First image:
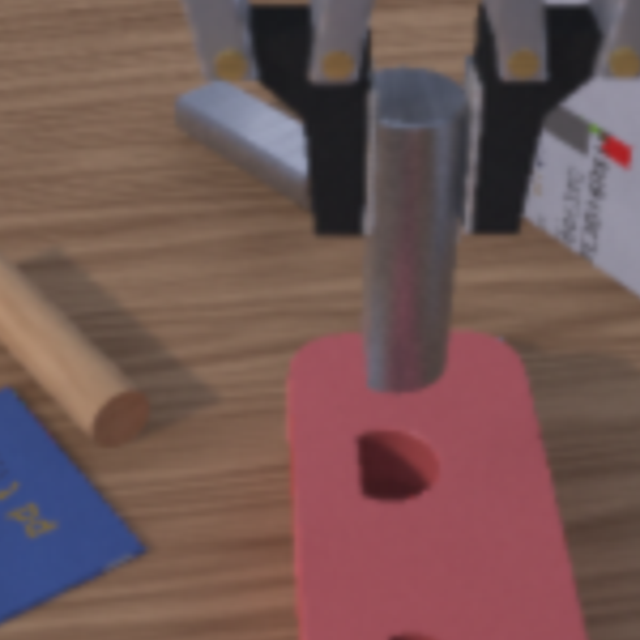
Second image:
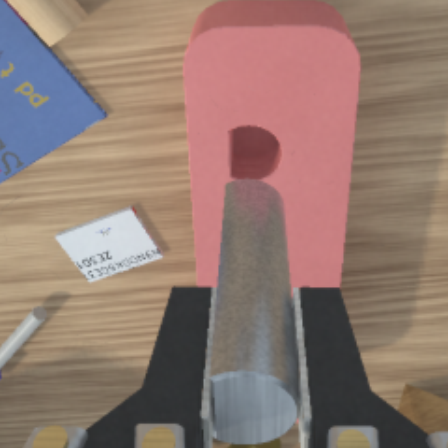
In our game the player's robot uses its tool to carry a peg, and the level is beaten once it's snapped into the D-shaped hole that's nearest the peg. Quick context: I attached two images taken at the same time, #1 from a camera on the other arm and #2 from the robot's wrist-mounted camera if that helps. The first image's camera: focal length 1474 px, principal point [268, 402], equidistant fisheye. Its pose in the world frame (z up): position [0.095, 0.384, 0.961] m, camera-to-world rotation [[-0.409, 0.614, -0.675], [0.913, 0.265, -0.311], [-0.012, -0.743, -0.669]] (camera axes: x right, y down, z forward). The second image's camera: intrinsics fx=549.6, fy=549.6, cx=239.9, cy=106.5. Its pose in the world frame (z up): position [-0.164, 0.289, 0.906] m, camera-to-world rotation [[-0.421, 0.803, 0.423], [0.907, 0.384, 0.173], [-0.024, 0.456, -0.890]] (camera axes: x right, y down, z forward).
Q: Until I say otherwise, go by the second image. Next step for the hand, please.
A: It's lined up and straight, so guide it straight in.
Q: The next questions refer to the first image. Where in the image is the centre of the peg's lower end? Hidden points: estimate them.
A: [394, 361]
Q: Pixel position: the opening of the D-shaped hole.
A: [388, 463]
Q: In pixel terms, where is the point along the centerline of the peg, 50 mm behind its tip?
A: [407, 108]
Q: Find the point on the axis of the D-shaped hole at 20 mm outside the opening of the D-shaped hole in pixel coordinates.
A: [393, 380]
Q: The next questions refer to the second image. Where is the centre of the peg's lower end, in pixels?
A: [247, 208]
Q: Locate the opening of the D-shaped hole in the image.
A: [249, 154]
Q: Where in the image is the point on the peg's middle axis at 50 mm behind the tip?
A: [243, 398]
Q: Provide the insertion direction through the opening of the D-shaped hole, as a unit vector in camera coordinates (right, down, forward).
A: [0.02, -0.46, 0.89]
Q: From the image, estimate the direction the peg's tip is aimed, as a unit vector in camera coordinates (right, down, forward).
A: [0.02, -0.46, 0.89]
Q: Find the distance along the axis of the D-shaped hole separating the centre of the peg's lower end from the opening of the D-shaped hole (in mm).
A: 24 mm
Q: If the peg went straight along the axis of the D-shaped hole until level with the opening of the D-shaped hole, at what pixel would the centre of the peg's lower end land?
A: [248, 154]
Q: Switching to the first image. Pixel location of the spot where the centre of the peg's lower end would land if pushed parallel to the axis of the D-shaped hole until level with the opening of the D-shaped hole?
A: [388, 463]
